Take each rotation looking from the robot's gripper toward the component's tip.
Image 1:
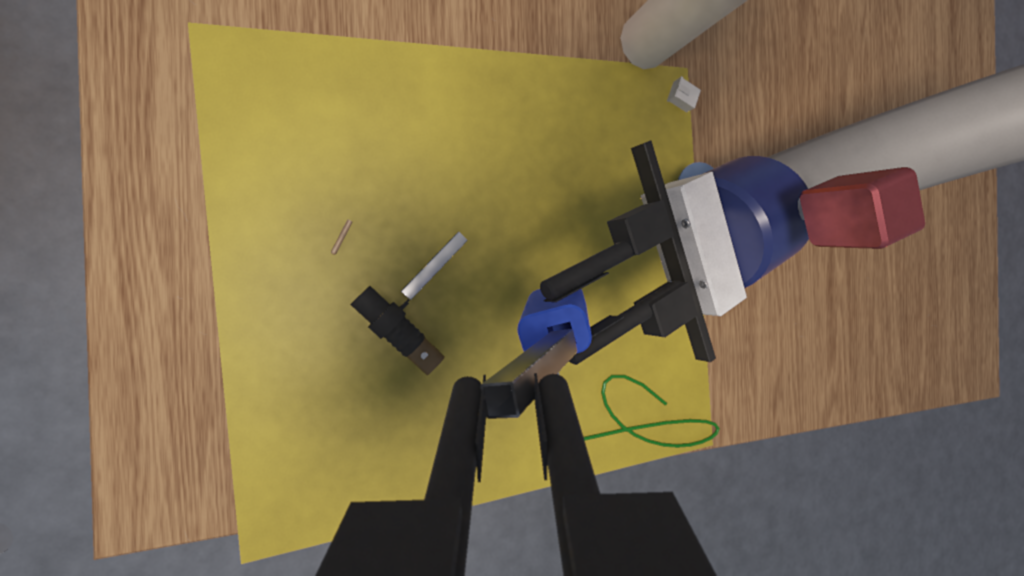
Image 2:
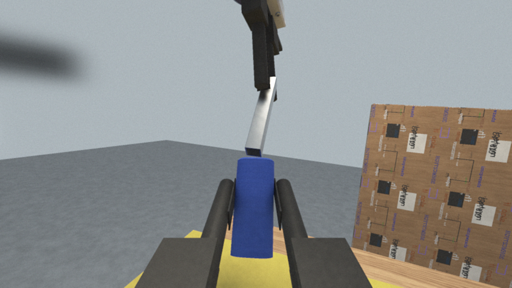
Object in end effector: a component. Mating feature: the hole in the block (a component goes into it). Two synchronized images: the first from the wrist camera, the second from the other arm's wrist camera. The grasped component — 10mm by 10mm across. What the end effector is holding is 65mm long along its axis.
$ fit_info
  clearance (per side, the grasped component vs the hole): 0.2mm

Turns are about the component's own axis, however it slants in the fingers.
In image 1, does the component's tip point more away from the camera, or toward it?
away
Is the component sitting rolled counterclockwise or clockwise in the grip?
counterclockwise
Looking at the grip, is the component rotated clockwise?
no
